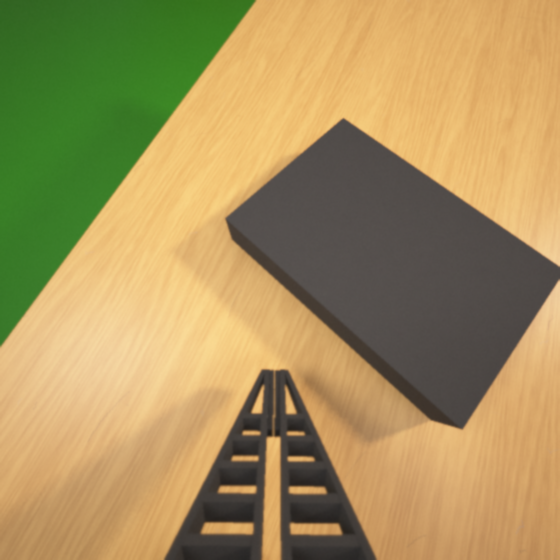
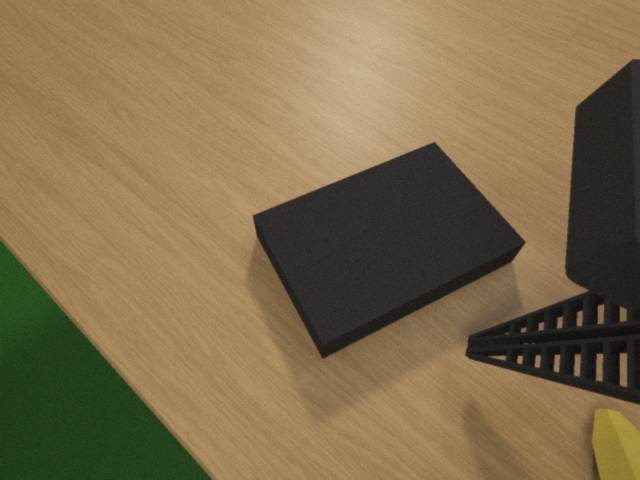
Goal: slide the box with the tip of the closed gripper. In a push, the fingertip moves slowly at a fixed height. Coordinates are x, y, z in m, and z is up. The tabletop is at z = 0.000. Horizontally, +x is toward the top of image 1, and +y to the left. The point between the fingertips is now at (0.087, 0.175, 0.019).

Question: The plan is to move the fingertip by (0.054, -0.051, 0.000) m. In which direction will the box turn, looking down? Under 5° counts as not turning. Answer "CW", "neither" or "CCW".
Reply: neither
